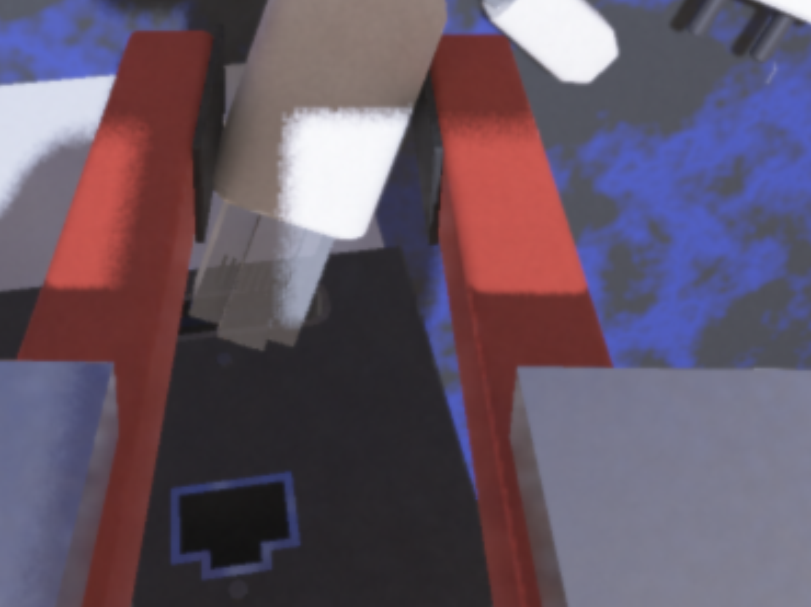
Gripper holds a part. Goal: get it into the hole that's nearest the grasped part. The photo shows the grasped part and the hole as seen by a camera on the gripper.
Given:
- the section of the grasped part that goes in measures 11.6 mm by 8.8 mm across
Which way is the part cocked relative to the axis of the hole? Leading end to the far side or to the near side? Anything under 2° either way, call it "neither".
Near side
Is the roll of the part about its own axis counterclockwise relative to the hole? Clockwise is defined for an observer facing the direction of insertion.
No
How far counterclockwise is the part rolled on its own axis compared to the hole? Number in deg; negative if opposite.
-9
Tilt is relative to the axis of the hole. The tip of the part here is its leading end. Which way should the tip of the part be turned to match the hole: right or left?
Right
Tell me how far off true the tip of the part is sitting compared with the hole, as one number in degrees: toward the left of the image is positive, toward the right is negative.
22°
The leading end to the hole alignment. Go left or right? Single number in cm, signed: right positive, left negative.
-0.25
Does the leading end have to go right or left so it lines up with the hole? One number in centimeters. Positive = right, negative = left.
-0.25
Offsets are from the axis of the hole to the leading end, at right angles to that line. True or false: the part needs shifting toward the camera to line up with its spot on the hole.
True
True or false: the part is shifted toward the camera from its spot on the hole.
False
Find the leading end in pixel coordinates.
(242, 313)
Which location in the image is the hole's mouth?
(233, 516)
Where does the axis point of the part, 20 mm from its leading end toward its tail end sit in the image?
(302, 151)
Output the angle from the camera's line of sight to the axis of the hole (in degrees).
38°
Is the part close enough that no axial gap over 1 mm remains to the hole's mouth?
No
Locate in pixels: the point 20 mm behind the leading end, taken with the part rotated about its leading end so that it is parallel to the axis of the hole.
(232, 160)
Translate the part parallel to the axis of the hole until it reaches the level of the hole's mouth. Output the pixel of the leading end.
(253, 482)
